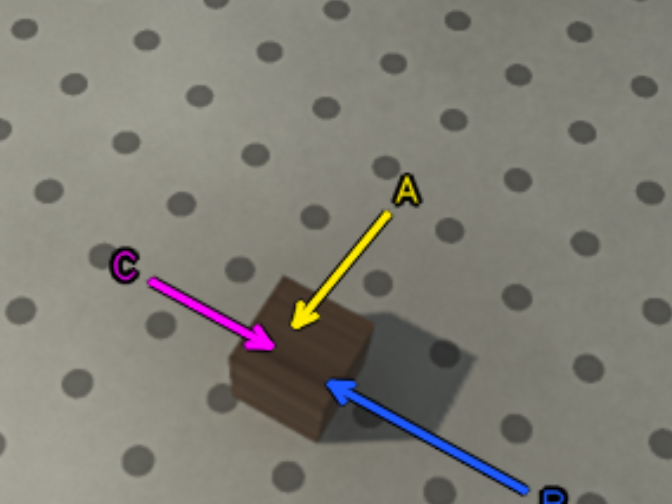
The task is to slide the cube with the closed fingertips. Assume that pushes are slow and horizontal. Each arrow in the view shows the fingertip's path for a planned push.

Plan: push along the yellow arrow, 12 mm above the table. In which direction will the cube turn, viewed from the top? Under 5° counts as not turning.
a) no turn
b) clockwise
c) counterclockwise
c
